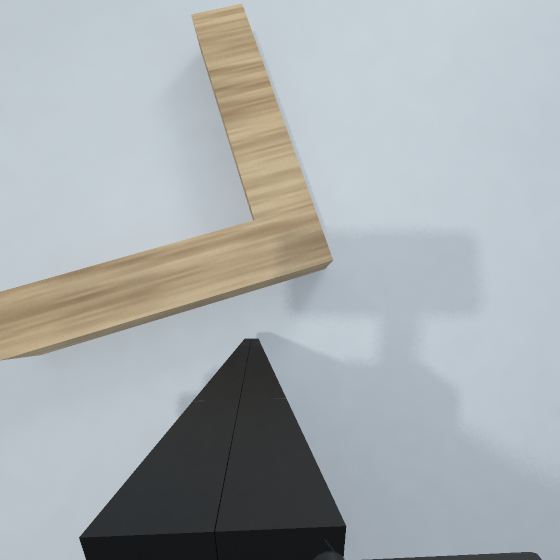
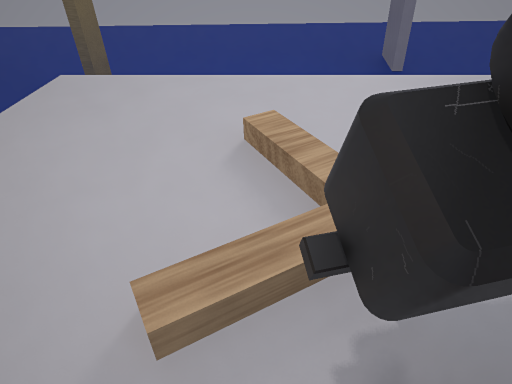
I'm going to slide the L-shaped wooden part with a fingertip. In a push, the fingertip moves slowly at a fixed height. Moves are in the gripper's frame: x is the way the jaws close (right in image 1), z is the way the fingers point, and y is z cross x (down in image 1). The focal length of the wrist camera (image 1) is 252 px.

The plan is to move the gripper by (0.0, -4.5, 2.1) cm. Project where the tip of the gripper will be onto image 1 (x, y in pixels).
(251, 244)

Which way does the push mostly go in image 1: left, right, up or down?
up

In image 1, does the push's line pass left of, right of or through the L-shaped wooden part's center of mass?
Right of it

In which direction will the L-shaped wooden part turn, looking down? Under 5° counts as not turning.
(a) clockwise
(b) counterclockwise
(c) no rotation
b

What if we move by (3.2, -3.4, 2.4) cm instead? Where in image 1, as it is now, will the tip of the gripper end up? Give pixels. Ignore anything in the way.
(317, 266)

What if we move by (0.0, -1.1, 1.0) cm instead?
(253, 319)

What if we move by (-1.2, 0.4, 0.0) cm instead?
(225, 360)

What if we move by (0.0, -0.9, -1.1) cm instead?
(249, 346)
